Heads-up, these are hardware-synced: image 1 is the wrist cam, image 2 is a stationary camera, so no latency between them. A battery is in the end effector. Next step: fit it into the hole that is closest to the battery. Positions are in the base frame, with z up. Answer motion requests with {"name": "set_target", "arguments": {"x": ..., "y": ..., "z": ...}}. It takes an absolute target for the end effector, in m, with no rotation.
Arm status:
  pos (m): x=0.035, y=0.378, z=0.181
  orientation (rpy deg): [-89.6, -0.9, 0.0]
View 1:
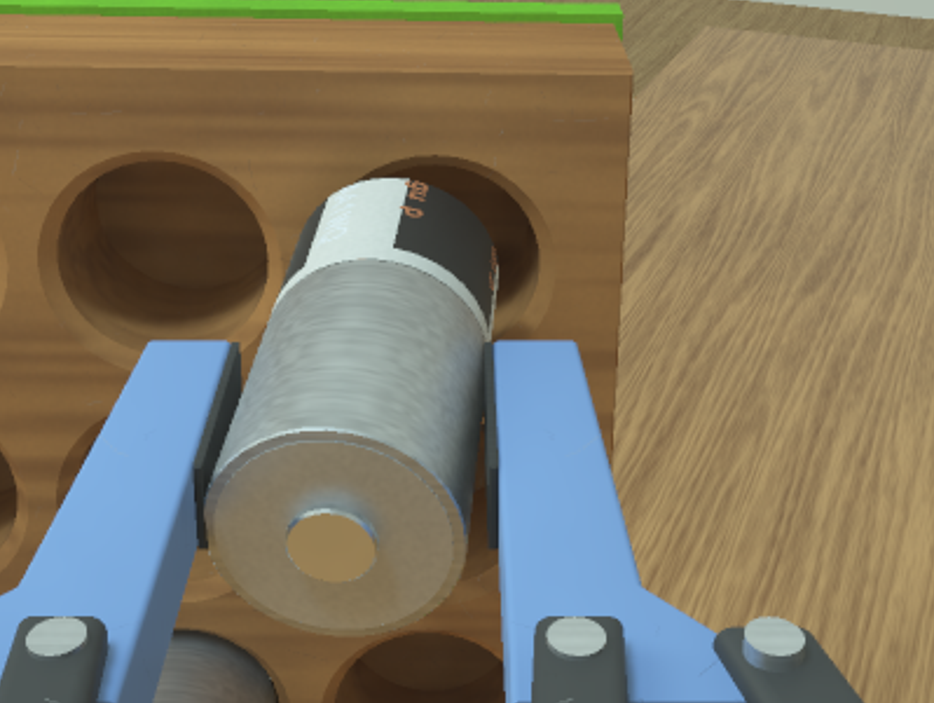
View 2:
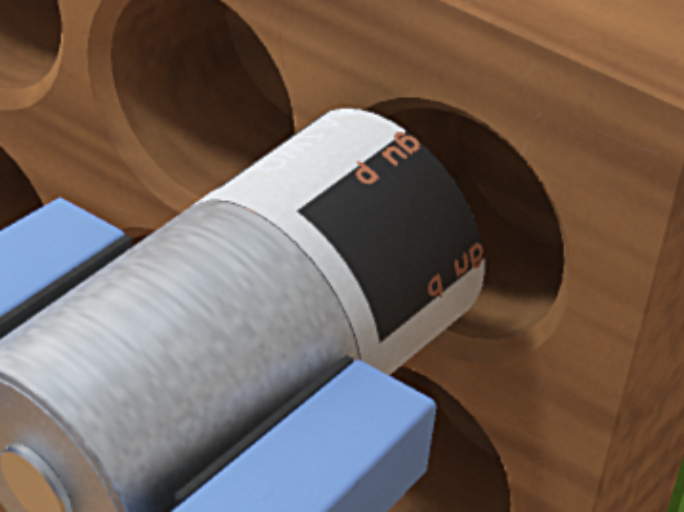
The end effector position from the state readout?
x=0.035, y=0.378, z=0.181
